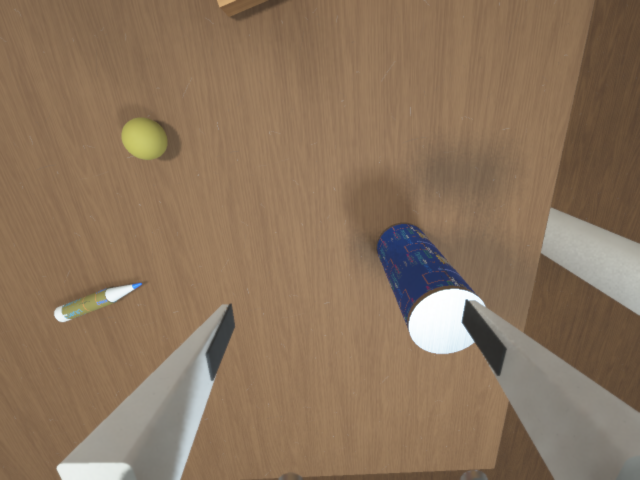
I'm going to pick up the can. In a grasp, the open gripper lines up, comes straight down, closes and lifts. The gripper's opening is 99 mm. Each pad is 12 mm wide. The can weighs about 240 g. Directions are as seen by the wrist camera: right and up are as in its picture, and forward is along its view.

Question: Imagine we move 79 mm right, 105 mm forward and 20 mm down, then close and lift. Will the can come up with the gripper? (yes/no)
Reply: yes

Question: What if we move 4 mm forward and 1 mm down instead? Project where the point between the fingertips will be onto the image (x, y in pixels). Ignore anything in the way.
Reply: (347, 313)

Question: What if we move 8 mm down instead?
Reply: (347, 330)
